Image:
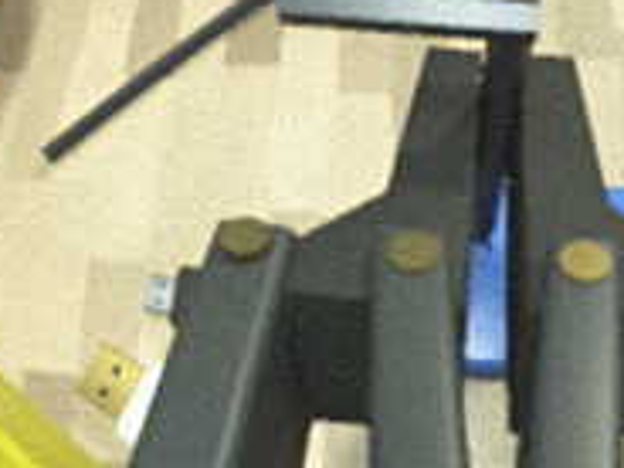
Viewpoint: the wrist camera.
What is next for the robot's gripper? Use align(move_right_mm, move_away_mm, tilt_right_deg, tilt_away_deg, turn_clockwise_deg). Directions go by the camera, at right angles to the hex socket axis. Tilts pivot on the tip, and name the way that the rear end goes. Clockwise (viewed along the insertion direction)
align(0.1, 0.0, 0, 0, 0)
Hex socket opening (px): (479, 247)
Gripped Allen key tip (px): (481, 228)
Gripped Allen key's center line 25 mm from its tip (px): (489, 173)
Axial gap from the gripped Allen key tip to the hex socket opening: 10.8 mm
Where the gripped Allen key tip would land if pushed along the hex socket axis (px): (479, 246)
